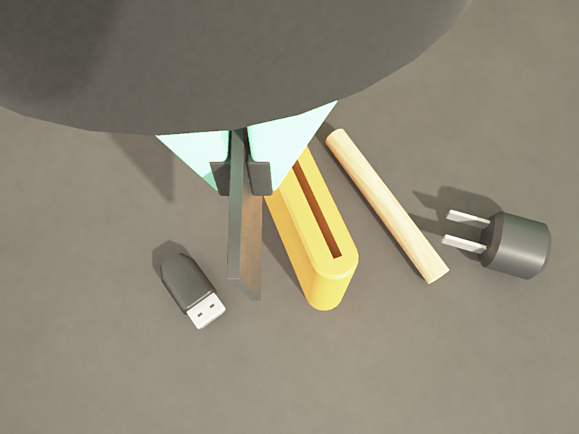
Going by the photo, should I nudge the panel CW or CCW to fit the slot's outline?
Nudge it 22° CCW.
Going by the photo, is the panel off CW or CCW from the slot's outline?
It's off 22° CW.
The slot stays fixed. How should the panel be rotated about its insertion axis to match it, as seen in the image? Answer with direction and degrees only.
counterclockwise 22 degrees
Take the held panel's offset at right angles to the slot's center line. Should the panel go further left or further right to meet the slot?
right
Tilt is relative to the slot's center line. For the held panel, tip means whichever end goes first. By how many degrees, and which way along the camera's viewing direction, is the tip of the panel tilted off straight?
8° away from the camera
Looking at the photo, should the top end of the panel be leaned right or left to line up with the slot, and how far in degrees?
Right, 2°
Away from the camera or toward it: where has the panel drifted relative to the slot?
Toward it
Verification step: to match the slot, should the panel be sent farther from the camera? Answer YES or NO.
YES
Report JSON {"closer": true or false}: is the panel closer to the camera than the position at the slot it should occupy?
{"closer": true}
